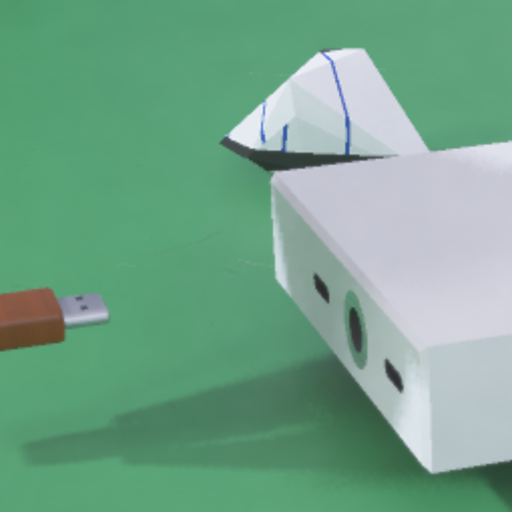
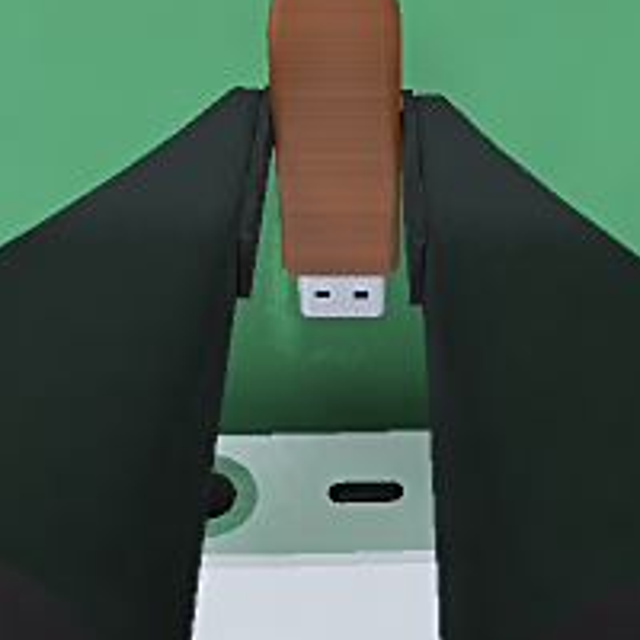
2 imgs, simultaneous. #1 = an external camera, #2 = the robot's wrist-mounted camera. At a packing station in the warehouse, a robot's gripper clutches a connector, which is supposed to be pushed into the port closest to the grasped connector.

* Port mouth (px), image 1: (321,288)
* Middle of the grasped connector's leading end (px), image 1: (104,307)
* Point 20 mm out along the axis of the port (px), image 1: (196,305)
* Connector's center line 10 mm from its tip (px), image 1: (38,317)
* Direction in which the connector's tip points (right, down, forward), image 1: [0.95, -0.17, 0.27]
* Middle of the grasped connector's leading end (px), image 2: (342,308)
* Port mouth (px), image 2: (365,492)
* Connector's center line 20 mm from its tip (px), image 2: (337,150)
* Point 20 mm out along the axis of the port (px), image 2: (364,383)
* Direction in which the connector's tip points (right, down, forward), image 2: [0.02, 0.77, 0.64]
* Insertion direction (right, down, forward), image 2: [0.02, 0.77, 0.64]
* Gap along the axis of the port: 35 mm
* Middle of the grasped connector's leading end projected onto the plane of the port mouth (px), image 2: (349,511)
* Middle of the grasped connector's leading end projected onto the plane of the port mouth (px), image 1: (324,276)

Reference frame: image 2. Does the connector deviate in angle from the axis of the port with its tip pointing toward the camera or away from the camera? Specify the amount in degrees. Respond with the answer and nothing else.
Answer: 0°

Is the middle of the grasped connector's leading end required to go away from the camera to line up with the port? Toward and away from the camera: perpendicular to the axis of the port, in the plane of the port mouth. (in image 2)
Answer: Yes

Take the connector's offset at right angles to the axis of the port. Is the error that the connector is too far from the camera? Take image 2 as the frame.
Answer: No

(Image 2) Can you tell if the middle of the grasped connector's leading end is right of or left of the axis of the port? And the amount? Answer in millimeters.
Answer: 2 mm left

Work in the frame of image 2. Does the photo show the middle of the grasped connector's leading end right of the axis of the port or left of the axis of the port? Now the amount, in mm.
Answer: 2 mm left

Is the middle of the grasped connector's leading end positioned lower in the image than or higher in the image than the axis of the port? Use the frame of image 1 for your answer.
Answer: Higher

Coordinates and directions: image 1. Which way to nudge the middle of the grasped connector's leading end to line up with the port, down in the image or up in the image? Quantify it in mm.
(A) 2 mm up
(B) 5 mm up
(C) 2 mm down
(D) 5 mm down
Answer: C
